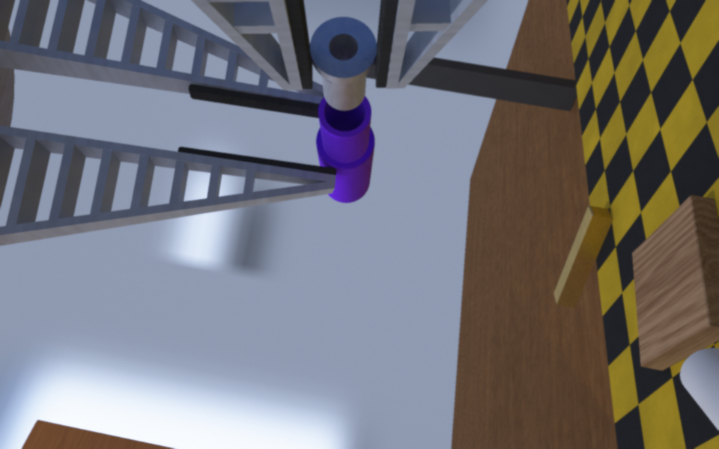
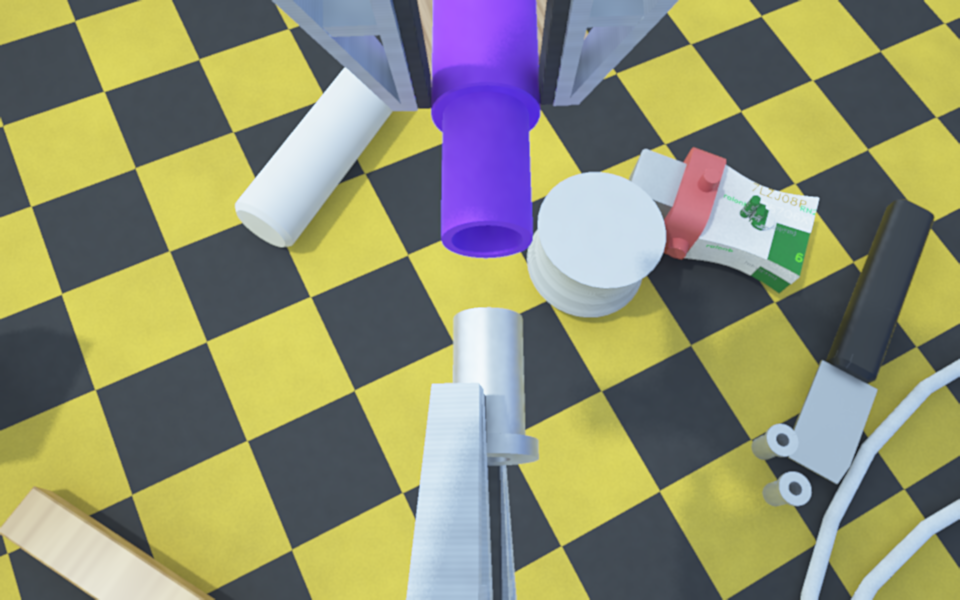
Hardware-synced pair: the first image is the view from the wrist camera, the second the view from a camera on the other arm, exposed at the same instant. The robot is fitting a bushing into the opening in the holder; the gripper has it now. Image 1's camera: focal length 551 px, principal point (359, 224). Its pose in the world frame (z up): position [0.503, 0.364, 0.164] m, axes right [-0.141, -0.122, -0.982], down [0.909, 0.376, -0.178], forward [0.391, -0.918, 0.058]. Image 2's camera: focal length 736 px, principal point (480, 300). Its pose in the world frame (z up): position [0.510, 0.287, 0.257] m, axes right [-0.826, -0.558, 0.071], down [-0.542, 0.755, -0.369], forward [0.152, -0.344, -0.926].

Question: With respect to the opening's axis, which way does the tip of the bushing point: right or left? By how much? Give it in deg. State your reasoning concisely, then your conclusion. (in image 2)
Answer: Tip at (487, 318)
10 mm back along its center line: (488, 403)
If it were straight, that would be at (488, 403)
The difference has a component of 0.0 px left
At about 8.94 px/mm, that's 0.0 / 8.94 = 0.0 mm
Its back end leans asin(0.0 / 10) = 0° that way
=> 0°
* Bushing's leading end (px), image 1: (344, 90)
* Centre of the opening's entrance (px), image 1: (344, 111)
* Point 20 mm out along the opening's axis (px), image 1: (343, 65)
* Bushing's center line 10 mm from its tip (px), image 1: (343, 65)
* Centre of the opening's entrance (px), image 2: (487, 240)
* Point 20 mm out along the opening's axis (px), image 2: (488, 404)
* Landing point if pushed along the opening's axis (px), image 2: (487, 240)
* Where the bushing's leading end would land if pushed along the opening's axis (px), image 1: (344, 111)
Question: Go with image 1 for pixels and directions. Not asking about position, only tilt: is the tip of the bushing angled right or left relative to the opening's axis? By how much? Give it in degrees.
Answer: 0°
